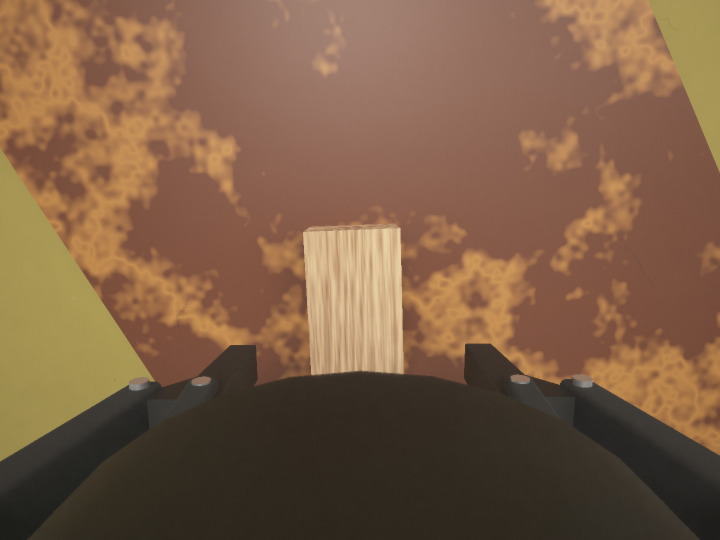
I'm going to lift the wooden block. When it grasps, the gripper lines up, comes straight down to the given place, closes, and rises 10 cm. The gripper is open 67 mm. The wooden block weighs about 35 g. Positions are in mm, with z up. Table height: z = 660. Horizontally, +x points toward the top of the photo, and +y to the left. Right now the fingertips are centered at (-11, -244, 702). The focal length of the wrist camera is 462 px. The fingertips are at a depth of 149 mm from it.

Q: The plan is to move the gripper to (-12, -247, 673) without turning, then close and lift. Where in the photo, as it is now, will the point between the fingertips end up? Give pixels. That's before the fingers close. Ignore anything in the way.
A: (369, 335)

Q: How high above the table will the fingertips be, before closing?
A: 13 mm

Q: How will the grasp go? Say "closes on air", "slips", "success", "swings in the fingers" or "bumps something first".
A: success

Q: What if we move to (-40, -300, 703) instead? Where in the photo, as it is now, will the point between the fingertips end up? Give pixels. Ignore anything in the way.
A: (529, 446)

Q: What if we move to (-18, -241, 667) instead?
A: (354, 348)

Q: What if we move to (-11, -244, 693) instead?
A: (360, 352)

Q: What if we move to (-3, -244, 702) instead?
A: (360, 338)

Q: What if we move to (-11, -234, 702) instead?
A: (331, 362)
